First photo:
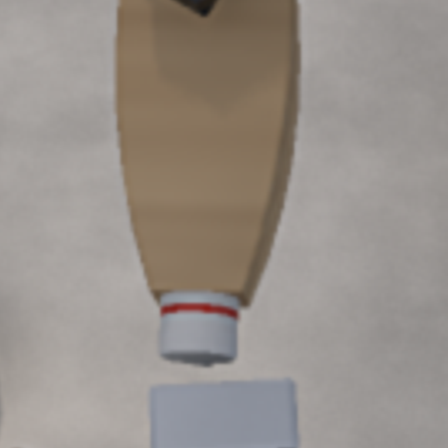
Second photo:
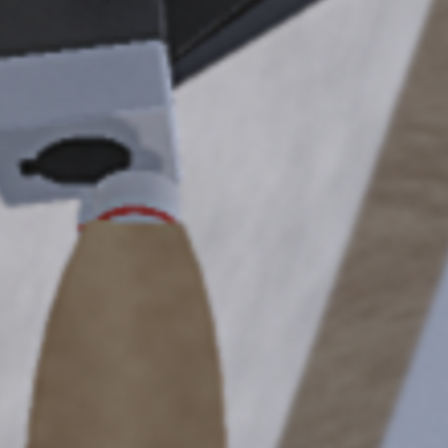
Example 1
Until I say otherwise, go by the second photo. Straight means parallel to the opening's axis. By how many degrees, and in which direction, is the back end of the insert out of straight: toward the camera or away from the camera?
5°, toward the camera
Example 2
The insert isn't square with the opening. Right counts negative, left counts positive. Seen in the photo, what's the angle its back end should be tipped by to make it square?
-6°
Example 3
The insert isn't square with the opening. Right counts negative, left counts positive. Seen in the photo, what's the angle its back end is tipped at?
6°
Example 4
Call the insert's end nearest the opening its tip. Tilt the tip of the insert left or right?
Left
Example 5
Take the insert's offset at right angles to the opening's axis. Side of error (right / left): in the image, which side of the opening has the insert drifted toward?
Right
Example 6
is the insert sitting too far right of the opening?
yes
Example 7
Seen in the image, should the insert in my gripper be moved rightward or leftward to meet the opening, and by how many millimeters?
Leftward, 4.5 mm
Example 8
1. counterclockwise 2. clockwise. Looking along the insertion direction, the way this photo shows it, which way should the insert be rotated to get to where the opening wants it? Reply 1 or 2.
1
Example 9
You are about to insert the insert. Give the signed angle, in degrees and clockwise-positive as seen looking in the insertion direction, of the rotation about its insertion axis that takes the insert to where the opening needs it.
-5°
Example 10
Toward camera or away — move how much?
2.0 mm toward the camera.
